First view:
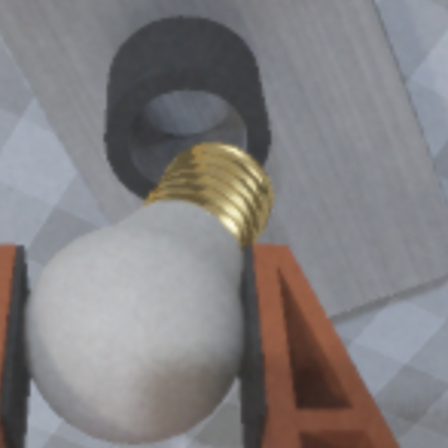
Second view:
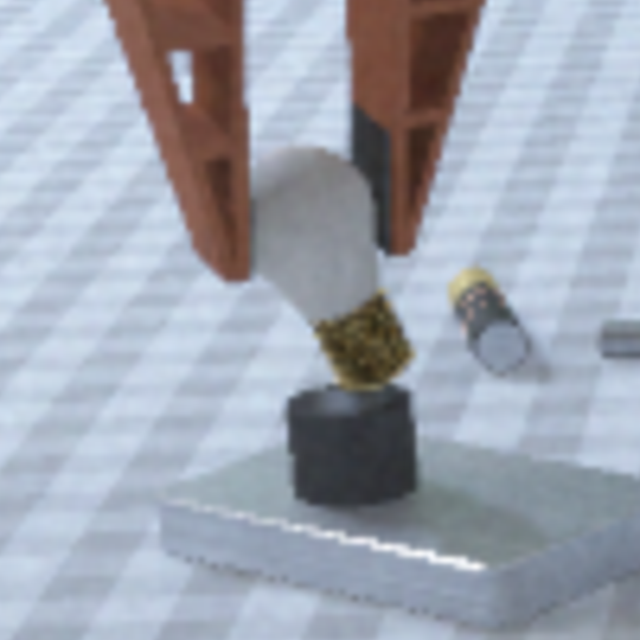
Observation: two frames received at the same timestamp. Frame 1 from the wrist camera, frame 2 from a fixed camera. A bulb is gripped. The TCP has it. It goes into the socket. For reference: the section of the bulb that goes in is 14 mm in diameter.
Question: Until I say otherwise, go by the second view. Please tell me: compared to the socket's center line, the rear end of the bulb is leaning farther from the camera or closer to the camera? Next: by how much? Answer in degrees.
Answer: Closer, 8°

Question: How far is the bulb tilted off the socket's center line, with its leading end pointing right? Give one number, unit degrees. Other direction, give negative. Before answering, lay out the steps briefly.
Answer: Leading end at (378, 371)
30 mm back along its center line: (298, 211)
If it were straight, that would be at (362, 186)
The difference has a component of 65.3 px left
At about 6.37 px/mm, that's 65.3 / 6.37 = 10.3 mm
Its rear end leans asin(10.3 / 30) = 20° that way, so its leading end points right
=> 20

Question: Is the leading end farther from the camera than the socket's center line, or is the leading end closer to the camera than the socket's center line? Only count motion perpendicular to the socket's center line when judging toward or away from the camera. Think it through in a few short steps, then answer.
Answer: The second view: leading end at (378, 371), socket at (348, 399)
The first view: leading end at (221, 188), socket at (187, 141)
Let g be the gap along the axis, d the offset away from the second view's camera, and s the offset to the right in the second view
s ≈ 5.2 mm
In the second view it looks 4.0 mm out along the axis: 0.96 g + 0.27 d = 4.0
In the first view it looks 6.0 mm out along the axis: 0.52 g - 0.77 d + 0.36 s = 6.0
Solving: g = 4.8 mm, d = -2.1 mm
=> Closer

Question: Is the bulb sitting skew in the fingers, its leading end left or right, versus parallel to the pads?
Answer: Right
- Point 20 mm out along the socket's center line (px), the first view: (194, 237)
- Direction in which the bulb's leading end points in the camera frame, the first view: [0.37, -0.49, 0.79]
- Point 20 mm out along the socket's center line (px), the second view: (337, 278)
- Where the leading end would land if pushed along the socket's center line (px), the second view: (380, 400)
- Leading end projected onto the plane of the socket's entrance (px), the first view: (219, 167)

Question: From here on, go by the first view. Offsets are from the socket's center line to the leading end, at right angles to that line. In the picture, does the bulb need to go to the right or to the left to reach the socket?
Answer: It needs to go to the left.

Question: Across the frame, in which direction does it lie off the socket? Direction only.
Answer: right
